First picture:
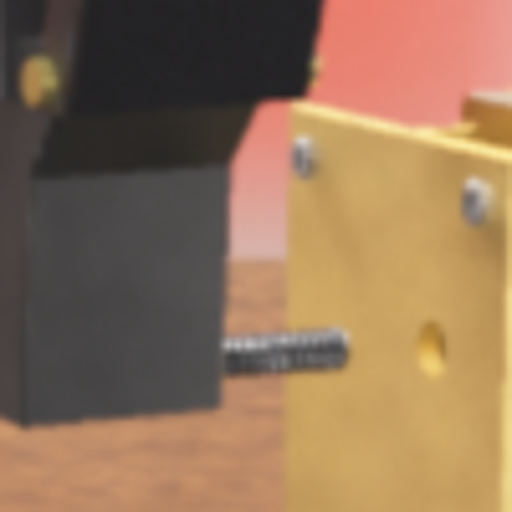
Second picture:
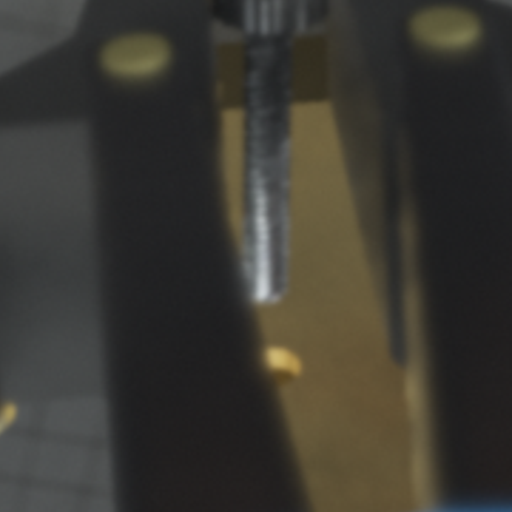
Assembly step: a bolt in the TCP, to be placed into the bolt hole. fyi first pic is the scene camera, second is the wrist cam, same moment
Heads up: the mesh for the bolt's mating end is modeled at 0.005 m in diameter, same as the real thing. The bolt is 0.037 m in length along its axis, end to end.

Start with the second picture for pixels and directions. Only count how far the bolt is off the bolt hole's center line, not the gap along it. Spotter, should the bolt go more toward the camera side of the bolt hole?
No
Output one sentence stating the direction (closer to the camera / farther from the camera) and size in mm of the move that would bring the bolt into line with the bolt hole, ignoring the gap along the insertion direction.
Move it 0.9 mm farther from the camera.
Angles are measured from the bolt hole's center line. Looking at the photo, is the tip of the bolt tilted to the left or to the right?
To the left.
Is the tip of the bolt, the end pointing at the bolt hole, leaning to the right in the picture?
No
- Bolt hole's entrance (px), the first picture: [432, 348]
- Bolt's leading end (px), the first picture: [341, 349]
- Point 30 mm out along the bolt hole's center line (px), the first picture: [186, 371]
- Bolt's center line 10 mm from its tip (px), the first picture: [256, 355]
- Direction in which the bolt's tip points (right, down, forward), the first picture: [0.97, -0.08, 0.23]
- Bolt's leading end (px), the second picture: [264, 290]
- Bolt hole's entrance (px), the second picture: [271, 367]
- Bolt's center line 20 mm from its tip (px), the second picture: [267, 127]
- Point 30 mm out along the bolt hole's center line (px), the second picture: [251, 134]
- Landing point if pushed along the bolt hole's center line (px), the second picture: [271, 373]
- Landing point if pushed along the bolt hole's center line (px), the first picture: [432, 340]
